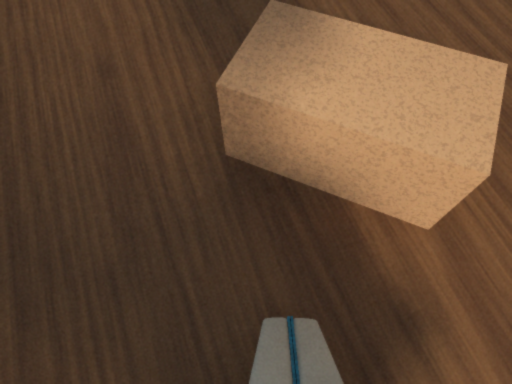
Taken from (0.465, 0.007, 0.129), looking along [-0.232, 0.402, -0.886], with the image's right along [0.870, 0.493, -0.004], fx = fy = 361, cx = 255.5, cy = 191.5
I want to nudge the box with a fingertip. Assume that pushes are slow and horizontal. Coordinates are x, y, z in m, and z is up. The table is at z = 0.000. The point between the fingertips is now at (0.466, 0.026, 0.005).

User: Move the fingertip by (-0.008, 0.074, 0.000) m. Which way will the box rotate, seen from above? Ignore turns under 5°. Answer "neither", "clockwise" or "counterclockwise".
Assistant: counterclockwise
